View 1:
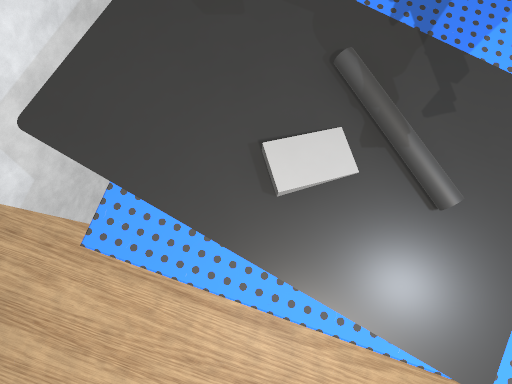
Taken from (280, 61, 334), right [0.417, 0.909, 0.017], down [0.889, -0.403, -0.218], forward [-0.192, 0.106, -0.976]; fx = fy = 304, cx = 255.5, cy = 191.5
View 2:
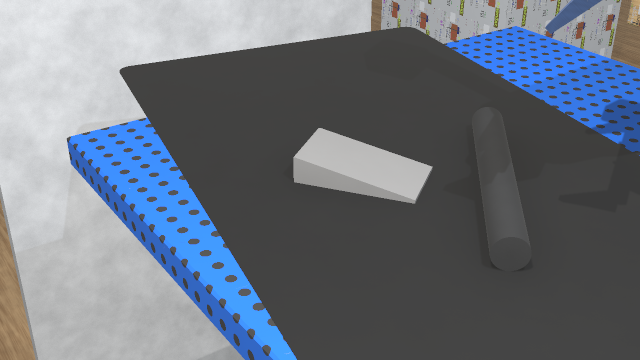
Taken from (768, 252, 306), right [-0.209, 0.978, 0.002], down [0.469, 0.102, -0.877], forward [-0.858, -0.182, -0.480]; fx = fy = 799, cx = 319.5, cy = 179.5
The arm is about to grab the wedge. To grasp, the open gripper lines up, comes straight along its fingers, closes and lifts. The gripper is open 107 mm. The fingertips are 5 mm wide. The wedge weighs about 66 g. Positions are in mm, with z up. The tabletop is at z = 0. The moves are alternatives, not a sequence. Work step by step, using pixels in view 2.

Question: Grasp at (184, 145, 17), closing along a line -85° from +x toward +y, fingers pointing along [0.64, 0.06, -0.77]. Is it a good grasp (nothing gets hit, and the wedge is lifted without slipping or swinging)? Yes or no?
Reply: Open fingertips: (275, 138) and (404, 144)
Their height above the table: 17 mm
Way in: clear.
The fingers overlap it by 8 mm from their tips.
They meet a corner or a slope.
That's too steep for friction to hold.
Answer: No

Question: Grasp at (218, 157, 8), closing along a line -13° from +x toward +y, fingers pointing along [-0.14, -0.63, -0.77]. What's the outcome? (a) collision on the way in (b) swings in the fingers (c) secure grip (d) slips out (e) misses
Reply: Open fingertips: (318, 202) and (371, 144)
Their height above the table: 8 mm
Way in: clear.
The fingers overlap it by 9 mm from their tips.
Width at the pads: 57 mm
Once gripped, the pads press on it head-on.
Weight: about 66 g
Center of mass: (349, 165)
The pads can hold that.
Answer: c

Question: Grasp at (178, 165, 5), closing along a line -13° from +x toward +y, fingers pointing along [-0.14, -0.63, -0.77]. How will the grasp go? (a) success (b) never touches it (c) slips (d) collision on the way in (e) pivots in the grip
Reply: Open fingertips: (339, 181) and (387, 128)
Their height above the table: 5 mm
Way in: a finger hits the wedge at (348, 176).
Answer: d

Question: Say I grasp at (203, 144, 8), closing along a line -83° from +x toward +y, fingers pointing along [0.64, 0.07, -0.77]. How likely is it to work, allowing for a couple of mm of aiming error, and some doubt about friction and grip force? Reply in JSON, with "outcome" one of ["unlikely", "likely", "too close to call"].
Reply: Open fingertips: (268, 158) and (400, 164)
Their height above the table: 8 mm
Way in: a finger hits the wedge at (400, 164).
Answer: {"outcome": "unlikely"}

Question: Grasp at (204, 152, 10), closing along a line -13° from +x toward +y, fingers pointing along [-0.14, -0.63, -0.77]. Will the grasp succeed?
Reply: Open fingertips: (315, 190) and (367, 134)
Their height above the table: 10 mm
Way in: clear.
The fingers overlap it by 8 mm from their tips.
Width at the pads: 58 mm
Once gripped, the pads press on it about 5° from head-on.
Weight: about 66 g
Center of mass: (349, 165)
The pads can hold that.
Answer: Yes

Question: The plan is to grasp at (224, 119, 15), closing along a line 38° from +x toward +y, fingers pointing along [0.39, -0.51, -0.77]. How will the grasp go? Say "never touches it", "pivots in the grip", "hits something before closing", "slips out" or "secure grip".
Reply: Open fingertips: (271, 136) and (327, 193)
Their height above the table: 15 mm
Way in: clear.
The fingers overlap it by 11 mm from their tips.
They meet a corner or a slope.
That's too steep for friction to hold.
Answer: slips out
